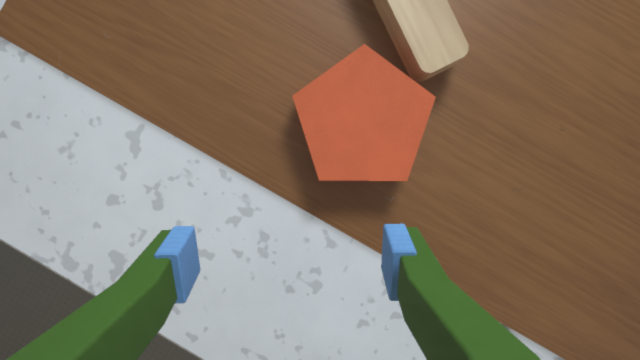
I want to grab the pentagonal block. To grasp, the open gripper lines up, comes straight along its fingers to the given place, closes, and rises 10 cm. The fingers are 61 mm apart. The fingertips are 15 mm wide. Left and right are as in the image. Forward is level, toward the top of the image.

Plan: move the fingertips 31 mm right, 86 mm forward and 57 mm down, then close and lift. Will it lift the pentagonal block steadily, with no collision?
No

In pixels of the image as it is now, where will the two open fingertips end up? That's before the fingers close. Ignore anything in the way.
[300, 40] and [431, 39]
